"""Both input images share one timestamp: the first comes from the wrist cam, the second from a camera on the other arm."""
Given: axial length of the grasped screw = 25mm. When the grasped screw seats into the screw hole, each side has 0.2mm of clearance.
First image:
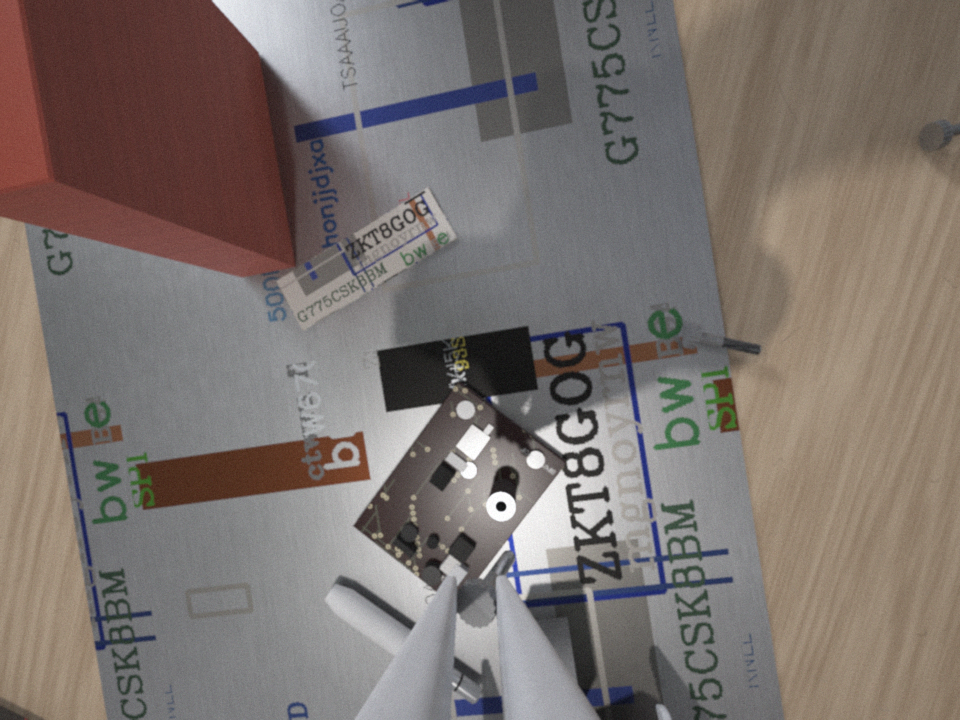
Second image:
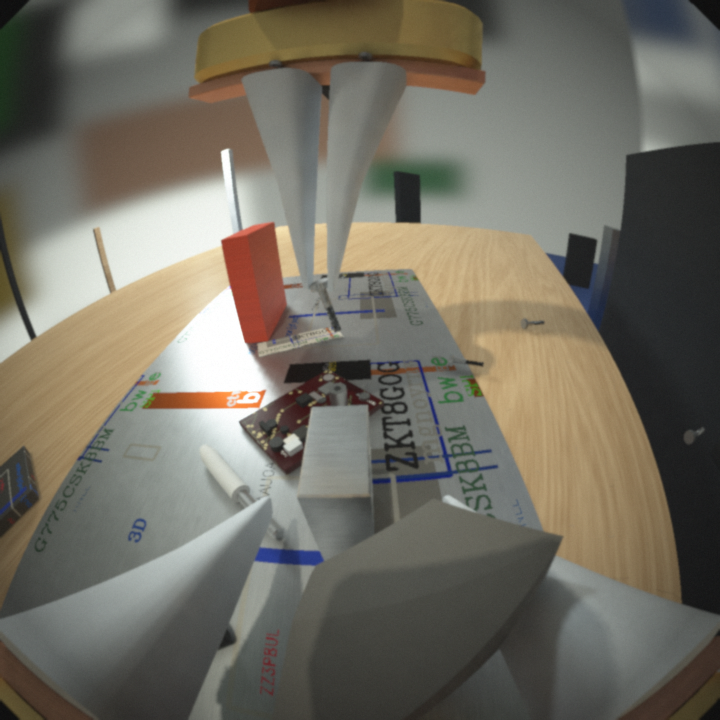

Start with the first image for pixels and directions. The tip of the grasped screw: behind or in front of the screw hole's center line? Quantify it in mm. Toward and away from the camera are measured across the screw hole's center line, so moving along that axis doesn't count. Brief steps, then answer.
The first image: leading end at [509, 556], screw hole at [501, 506]
The second image: leading end at [337, 330], screw hole at [337, 388]
Let g be the gap along the axis, d the offset away from the first image's camera, and s the offset to the right in the first image
s ≈ 4.2 mm
In the first image it looks 12.3 mm out along the axis: 0.33 g + 0.94 d - 0.04 s = 12.3
In the second image it looks 27.2 mm out along the axis: 0.8 g - 0.55 d - 0.24 s = 27.2
Solving: g = 35.8 mm, d = 0.7 mm
Answer: 0.7 mm behind

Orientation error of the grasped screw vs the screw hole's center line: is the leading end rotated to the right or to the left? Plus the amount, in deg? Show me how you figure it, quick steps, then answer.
Leading end at [509, 556]
20 mm back along its center line: [483, 593]
If it were straight, that would be at [505, 597]
The difference has a component of 22.7 px to the left
At about 4.43 px/mm, that's 22.7 / 4.43 = 5.1 mm
Its tail end leans asin(5.1 / 20) = 15° that way, so its leading end points to the right
Answer: 15° right
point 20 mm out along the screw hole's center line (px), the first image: [497, 529]
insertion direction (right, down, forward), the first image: [0.10, -0.02, 0.99]
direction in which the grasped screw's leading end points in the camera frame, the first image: [0.35, -0.02, 0.94]
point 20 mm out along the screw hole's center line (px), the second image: [333, 357]
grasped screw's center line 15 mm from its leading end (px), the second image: [326, 302]
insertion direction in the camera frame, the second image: [0.06, 0.84, 0.54]
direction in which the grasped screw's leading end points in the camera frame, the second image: [0.31, 0.82, 0.48]
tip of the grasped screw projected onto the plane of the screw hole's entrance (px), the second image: [344, 389]
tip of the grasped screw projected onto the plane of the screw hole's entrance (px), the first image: [512, 510]

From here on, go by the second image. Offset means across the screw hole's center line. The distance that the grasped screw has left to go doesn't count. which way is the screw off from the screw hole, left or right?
right

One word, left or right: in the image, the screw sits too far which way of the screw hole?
right
